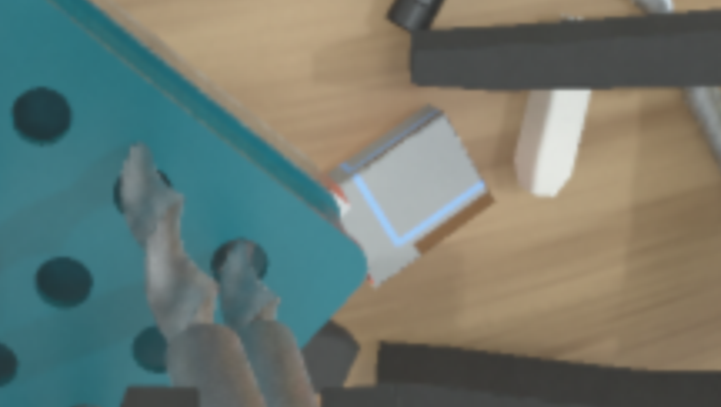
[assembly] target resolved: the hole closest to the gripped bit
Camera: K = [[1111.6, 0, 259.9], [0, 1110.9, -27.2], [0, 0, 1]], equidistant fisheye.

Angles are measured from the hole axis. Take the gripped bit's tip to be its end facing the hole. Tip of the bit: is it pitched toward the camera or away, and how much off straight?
Toward, 7.1°

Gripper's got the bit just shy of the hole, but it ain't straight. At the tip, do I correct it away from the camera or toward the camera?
Away

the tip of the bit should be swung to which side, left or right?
right

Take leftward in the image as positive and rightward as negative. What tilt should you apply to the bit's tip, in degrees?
-5.2°

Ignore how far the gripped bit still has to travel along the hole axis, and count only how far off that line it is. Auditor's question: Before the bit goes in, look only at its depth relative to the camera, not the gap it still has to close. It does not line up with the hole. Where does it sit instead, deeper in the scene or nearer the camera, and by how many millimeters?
Nearer the camera, 5 mm

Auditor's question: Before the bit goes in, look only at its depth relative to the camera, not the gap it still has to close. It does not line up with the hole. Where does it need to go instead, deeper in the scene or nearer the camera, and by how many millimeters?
Deeper in the scene, 5 mm
